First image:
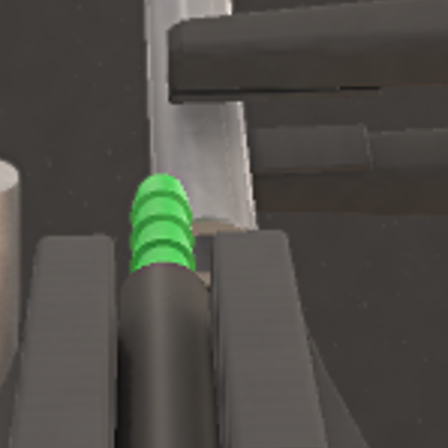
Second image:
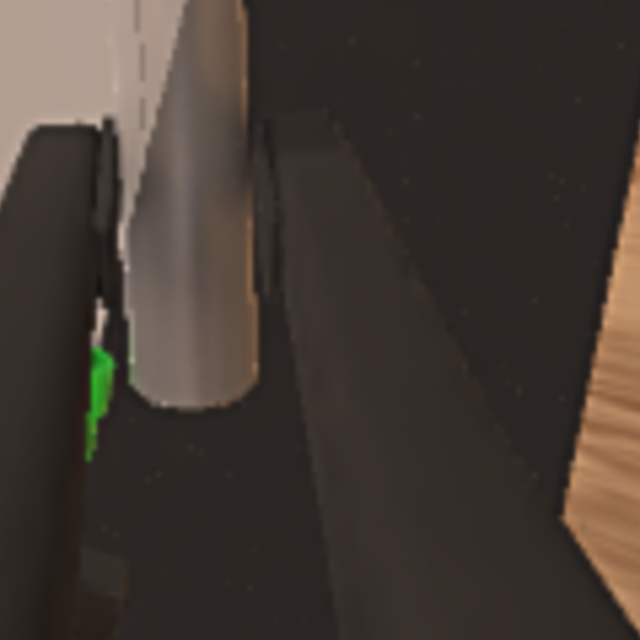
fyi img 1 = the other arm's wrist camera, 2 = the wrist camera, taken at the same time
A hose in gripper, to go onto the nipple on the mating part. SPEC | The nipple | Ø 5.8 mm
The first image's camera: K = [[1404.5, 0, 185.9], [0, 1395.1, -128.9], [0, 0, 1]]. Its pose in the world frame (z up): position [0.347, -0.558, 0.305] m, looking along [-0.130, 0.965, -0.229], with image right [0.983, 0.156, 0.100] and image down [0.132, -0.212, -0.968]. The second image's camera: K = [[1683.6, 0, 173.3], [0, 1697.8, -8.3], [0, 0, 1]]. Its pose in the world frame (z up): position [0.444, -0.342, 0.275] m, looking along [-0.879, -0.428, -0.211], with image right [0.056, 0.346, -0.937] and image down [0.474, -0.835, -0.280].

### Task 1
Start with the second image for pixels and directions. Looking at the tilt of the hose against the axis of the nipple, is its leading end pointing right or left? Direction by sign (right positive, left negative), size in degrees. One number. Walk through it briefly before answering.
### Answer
Leading end at (194, 379)
30 mm back along its center line: (177, 33)
If it were straight, that would be at (309, 51)
The difference has a component of 130.1 px left
At about 12.65 px/mm, that's 130.1 / 12.65 = 10.3 mm
Its back end leans asin(10.3 / 30) = 20° that way, so its leading end points right
Answer: 20
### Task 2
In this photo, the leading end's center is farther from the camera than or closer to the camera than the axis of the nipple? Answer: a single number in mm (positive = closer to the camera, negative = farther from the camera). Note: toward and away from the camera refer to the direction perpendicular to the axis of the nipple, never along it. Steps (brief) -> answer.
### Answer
The second image: leading end at (194, 379), nipple at (89, 358)
The first image: leading end at (207, 254), nipple at (160, 195)
Let g be the gap along the axis, d the offset away from the second image's camera, and s the offset to the right in the second image
s ≈ 9.0 mm
In the second image it looks 1.1 mm out along the axis: 0.89 g + 0.46 d - 0.02 s = 1.1
In the first image it looks 4.5 mm across the axis (right is positive): -0.99 d + 0.15 s = 4.5
Solving: g = 3.1 mm, d = -3.2 mm
Answer: 3.2
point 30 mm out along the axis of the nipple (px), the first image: (157, 72)
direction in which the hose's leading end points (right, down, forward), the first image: [0.05, 0.58, -0.81]
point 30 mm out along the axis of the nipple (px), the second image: (194, 39)
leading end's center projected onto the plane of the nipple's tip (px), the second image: (183, 411)
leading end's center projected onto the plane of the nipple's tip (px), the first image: (208, 270)
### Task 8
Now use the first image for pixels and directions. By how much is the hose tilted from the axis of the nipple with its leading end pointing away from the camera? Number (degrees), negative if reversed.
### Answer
20
